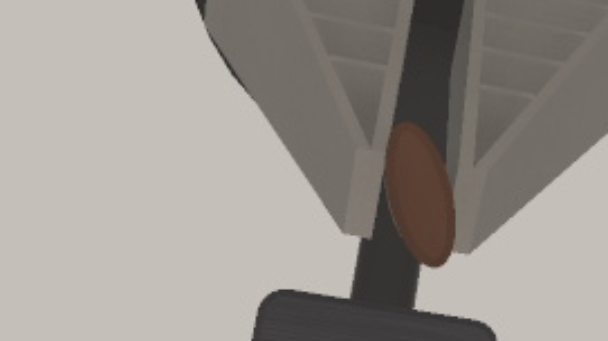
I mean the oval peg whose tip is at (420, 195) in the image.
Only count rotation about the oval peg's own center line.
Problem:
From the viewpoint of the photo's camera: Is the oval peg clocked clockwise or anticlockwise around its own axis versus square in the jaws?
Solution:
Anticlockwise
